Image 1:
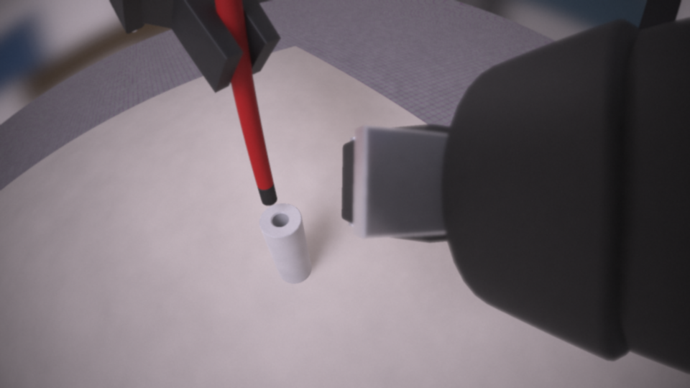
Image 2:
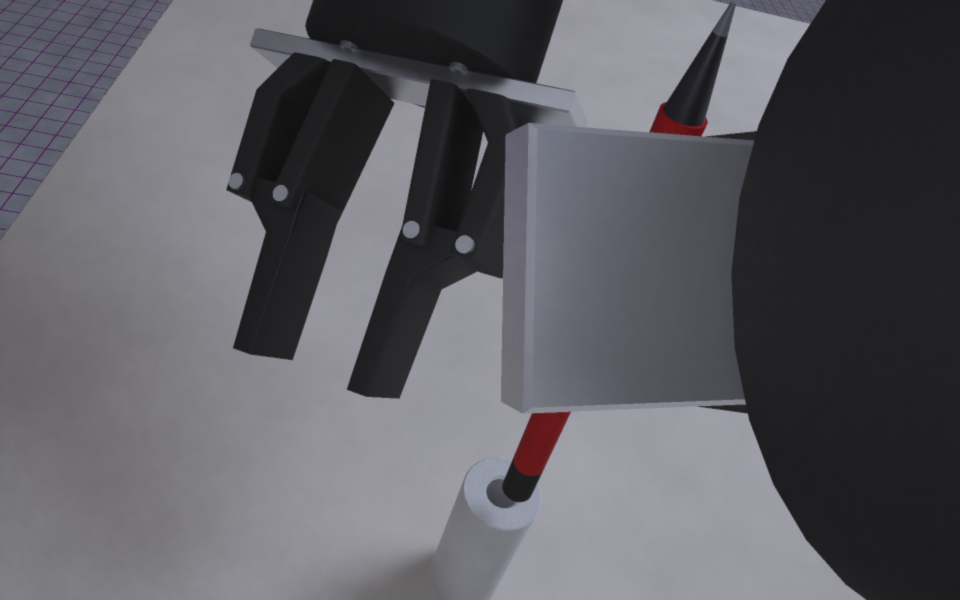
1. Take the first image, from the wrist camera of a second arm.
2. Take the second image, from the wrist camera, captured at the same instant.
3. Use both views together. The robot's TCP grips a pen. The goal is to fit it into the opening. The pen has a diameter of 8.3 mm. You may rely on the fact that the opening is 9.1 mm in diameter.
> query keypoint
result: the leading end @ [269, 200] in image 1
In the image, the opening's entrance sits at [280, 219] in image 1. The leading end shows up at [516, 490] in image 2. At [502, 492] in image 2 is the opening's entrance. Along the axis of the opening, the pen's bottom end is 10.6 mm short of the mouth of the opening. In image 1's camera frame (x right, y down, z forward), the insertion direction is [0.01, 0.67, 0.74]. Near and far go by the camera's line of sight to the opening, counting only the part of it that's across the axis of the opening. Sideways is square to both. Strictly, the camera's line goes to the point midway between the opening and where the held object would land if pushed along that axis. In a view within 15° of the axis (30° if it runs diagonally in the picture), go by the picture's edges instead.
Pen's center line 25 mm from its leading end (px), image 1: [260, 165]
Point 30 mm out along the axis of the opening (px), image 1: [269, 178]
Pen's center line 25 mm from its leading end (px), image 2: [541, 434]
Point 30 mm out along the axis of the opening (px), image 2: [530, 431]
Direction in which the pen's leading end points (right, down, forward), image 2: [-0.21, 0.71, 0.67]
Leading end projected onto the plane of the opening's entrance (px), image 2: [506, 510]
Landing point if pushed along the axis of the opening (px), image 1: [273, 213]
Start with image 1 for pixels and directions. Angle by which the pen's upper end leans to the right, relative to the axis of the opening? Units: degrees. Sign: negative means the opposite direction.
1
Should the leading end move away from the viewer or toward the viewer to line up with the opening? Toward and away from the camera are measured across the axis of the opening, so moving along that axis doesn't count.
Toward
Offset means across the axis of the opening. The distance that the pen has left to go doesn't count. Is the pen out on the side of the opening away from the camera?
Yes
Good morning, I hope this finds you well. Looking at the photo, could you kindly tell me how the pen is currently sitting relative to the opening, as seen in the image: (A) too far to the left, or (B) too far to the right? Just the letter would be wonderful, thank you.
A
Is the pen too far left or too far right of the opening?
left
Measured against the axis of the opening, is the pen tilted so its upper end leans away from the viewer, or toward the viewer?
Toward
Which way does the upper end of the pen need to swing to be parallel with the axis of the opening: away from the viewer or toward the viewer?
Away
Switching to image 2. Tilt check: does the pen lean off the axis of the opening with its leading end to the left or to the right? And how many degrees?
1 deg right
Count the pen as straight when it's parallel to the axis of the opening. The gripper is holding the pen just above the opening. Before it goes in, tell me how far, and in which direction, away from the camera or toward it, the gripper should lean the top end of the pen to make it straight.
2 degrees, toward the camera
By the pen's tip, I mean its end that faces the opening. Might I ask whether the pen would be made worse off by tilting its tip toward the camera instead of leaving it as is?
Yes
